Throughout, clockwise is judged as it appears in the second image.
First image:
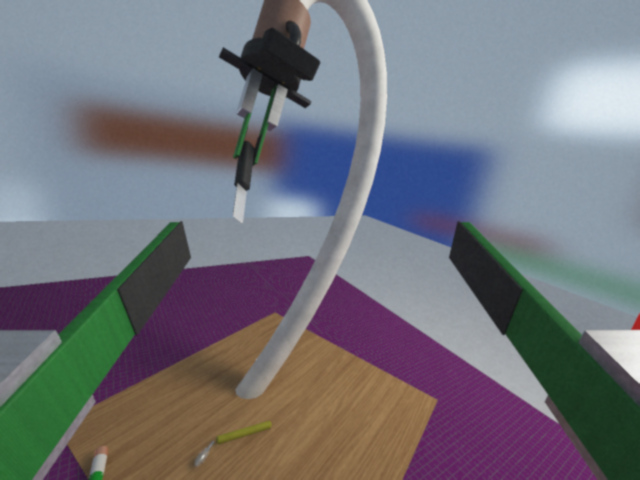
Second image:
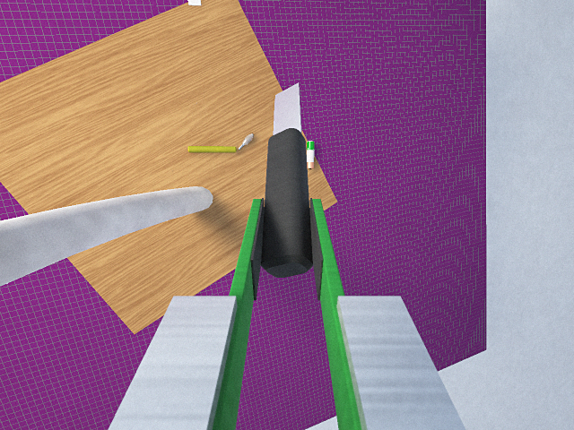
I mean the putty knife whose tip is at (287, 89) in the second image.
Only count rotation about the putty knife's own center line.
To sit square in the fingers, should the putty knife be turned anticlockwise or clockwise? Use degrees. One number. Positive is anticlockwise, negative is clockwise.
-30
